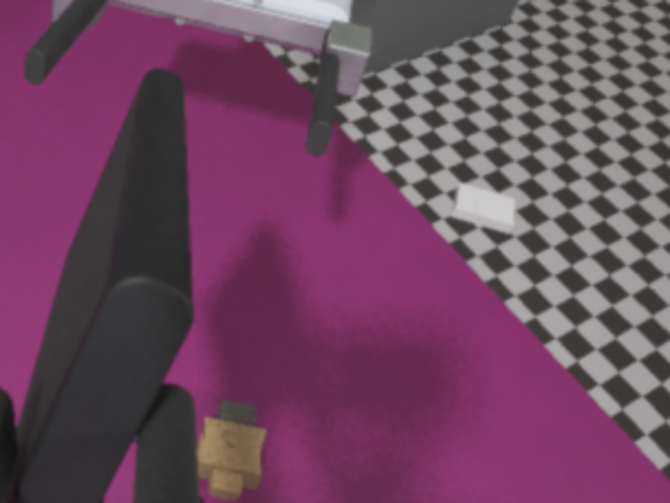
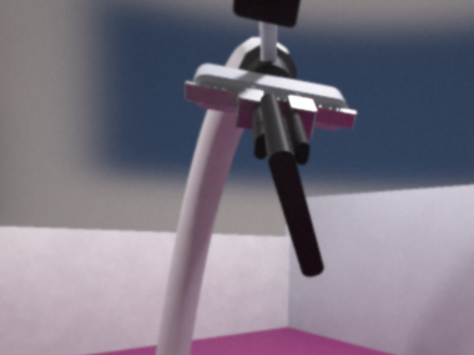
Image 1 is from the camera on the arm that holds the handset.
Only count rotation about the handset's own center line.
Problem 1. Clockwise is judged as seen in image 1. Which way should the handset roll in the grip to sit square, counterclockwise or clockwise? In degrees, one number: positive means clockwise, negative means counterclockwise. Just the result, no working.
-24
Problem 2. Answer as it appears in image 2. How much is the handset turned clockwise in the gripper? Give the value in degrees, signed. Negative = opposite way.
-24
